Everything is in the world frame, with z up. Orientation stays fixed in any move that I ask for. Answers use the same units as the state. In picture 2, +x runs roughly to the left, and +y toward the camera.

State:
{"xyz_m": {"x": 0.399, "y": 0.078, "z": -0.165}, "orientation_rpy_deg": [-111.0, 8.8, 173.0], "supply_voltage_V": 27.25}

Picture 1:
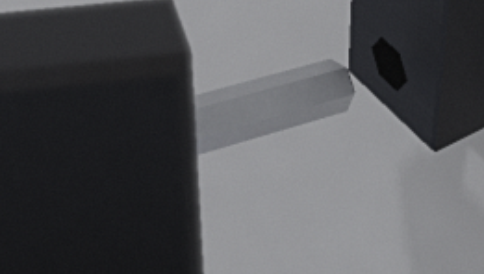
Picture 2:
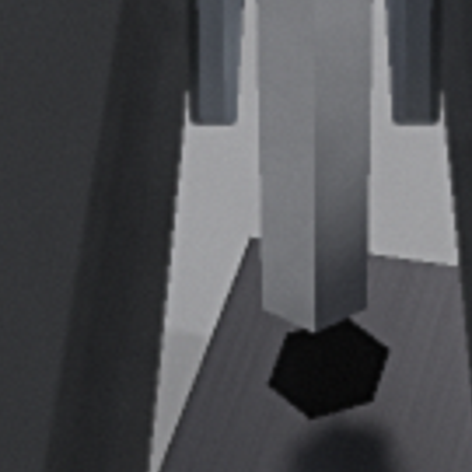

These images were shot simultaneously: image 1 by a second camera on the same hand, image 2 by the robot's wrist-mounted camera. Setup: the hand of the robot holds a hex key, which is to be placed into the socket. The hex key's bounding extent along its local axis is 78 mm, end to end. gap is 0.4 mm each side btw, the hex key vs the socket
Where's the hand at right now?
{"x": 0.399, "y": 0.078, "z": -0.165}

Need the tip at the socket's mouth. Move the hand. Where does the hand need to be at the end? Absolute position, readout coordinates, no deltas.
{"x": 0.399, "y": 0.078, "z": -0.173}

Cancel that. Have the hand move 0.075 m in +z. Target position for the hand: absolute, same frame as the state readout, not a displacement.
{"x": 0.399, "y": 0.078, "z": -0.090}
